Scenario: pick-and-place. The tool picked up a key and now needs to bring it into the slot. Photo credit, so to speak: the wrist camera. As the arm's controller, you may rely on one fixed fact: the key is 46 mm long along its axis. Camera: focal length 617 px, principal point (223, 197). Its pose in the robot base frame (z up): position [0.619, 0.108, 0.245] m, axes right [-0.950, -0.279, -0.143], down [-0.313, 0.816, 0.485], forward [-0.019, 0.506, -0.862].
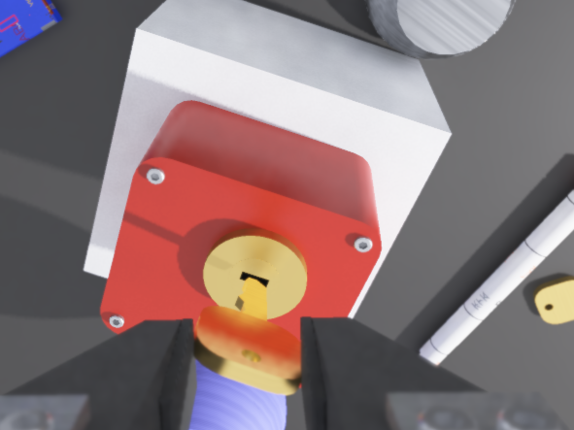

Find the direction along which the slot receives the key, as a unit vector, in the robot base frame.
[0.00, 0.00, -1.00]
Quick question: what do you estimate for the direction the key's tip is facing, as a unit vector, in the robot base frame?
[0.00, 0.28, -0.96]
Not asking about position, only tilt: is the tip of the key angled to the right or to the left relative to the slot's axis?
Left
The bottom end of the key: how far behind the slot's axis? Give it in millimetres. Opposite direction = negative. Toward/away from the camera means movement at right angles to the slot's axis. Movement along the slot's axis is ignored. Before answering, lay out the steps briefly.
Tip at (251, 283), slot at (254, 279)
Gap along the axis ≈ 3.3 mm
Pushed straight in, it lands at (252, 275)
Its miss has a component of 3.5 px toward the viewer
Scale that way ≈ 3.11 px/mm
Offset = 3.5 / 3.11 = 1.1 mm
Answer: -1.1
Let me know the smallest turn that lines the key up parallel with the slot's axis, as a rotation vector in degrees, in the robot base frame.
[-17, 0, 0]
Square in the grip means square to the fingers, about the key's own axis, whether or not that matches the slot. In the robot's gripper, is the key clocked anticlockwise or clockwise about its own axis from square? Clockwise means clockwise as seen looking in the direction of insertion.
Clockwise
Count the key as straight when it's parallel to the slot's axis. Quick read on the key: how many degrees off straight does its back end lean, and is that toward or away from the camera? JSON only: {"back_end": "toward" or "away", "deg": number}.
{"back_end": "toward", "deg": 16}
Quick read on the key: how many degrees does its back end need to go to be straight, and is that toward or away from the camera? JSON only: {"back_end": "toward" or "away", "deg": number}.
{"back_end": "away", "deg": 16}
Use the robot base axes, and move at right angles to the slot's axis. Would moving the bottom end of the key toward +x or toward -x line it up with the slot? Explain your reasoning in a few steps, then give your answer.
Move to the right ≈ 0.6 mm, along [-0.98, -0.17, 0.00]
Move away from the viewer ≈ 1.1 mm, along [-0.17, 0.98, 0.00]
x: 0.6 × -0.98 + 1.1 × -0.17 = -0.8 mm
Answer: -x
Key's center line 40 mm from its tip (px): (248, 360)
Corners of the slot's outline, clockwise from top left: (242, 271), (269, 280), (266, 287), (239, 279)
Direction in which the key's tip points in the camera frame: [0.06, -0.23, 0.97]
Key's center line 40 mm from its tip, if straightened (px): (230, 406)
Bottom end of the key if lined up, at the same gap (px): (253, 287)
